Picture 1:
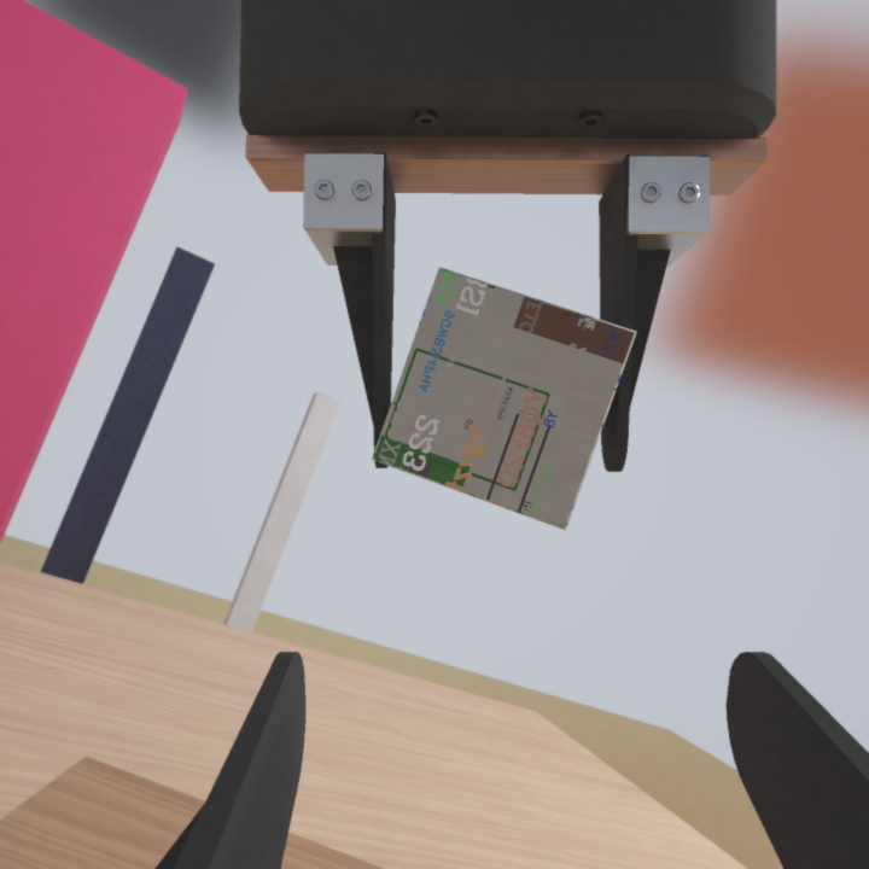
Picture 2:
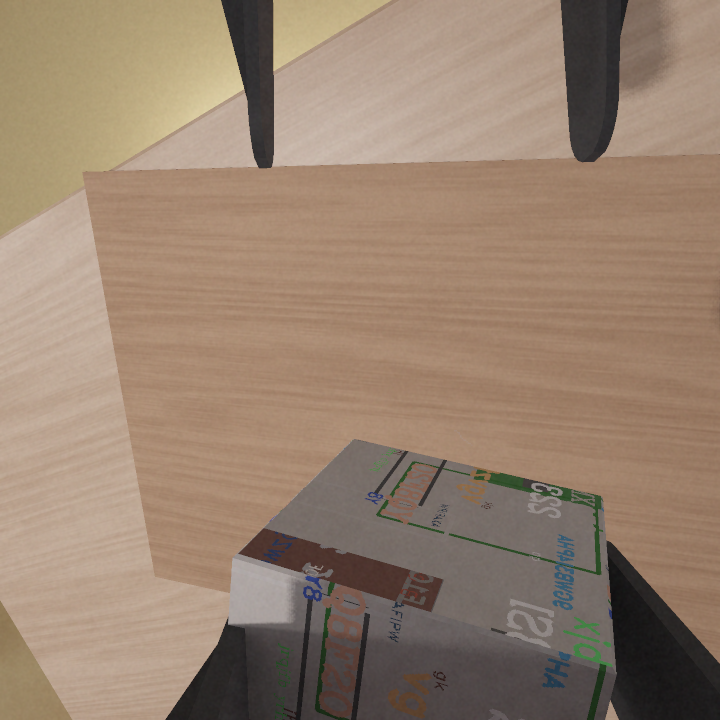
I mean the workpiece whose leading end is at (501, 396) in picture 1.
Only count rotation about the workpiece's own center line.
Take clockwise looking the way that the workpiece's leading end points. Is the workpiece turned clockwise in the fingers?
no
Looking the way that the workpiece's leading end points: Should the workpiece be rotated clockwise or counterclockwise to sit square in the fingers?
clockwise
